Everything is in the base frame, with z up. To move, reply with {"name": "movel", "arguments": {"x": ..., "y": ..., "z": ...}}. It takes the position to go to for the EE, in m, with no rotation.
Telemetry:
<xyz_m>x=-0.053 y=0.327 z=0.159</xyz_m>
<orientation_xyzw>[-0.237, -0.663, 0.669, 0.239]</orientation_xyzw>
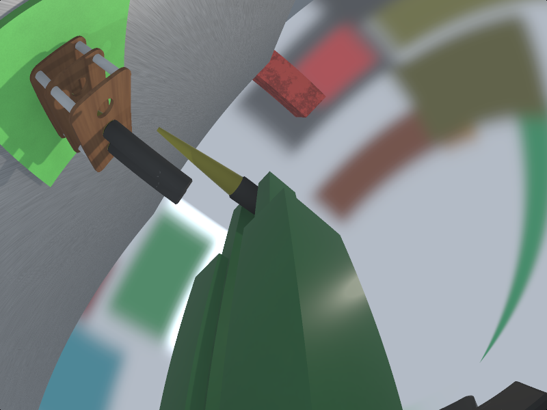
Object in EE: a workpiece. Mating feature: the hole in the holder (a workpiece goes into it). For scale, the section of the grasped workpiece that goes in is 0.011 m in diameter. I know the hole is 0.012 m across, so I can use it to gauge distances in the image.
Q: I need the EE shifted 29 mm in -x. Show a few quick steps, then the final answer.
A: Now at x=-0.053 y=0.327 z=0.159
Move by x=-0.029 y=0.000 z=0.000
x: -0.053 - 0.029 = -0.082
y: 0.327 + 0.000 = 0.327
z: 0.159 + 0.000 = 0.159
Answer: {"name": "movel", "arguments": {"x": -0.082, "y": 0.327, "z": 0.159}}
